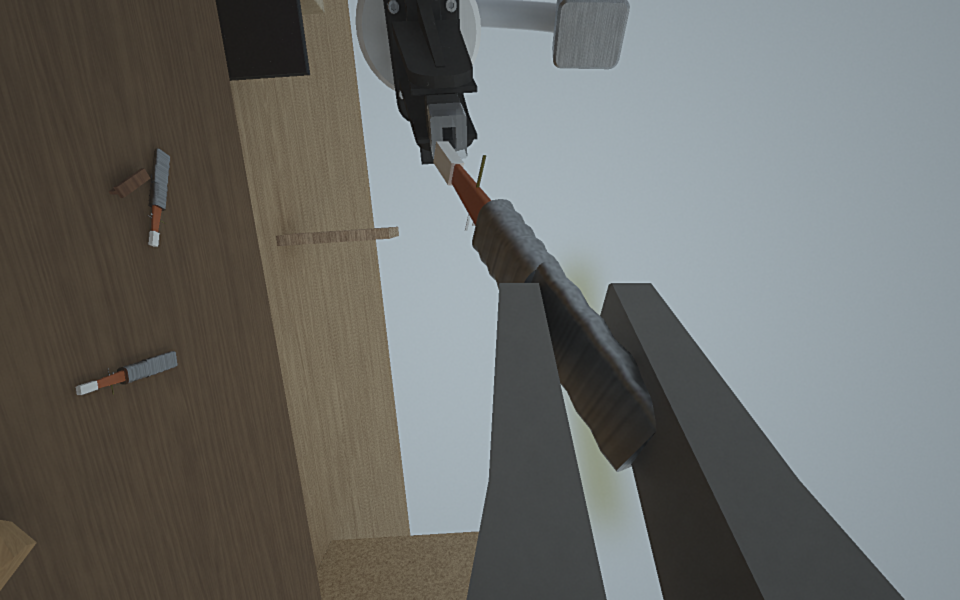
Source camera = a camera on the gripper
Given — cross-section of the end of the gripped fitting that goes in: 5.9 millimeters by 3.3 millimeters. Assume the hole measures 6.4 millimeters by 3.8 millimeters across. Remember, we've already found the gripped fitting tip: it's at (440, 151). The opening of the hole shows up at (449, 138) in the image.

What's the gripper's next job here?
Swing the gripped fitting's back end 12° to the left and 6° toward the viewer, pivoting on its tip. Twist it 12° anticlockwise, as seen from its back end. Move the gripped fitting 3 mm to the right and 3 mm away from the viewer. Then slide it straight in.
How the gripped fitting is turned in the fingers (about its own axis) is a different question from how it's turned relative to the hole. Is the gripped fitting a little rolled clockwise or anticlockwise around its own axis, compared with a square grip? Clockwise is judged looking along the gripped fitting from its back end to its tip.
clockwise
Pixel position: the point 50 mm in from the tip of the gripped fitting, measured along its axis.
(527, 277)
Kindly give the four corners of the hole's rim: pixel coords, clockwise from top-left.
(442, 127), (455, 127), (456, 148), (443, 149)
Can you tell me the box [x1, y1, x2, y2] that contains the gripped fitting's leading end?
[433, 140, 448, 162]
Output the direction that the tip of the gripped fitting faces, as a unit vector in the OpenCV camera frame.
[-0.38, -0.69, 0.61]
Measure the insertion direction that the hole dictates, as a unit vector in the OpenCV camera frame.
[-0.18, -0.70, 0.70]
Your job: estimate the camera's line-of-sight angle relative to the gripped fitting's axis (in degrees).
33°
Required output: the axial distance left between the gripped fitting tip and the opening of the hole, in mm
13 mm
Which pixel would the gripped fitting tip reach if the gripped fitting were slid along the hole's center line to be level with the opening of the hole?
(435, 131)
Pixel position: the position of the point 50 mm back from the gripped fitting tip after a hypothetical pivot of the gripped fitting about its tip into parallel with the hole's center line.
(471, 277)
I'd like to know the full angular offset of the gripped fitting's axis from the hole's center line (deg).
13°
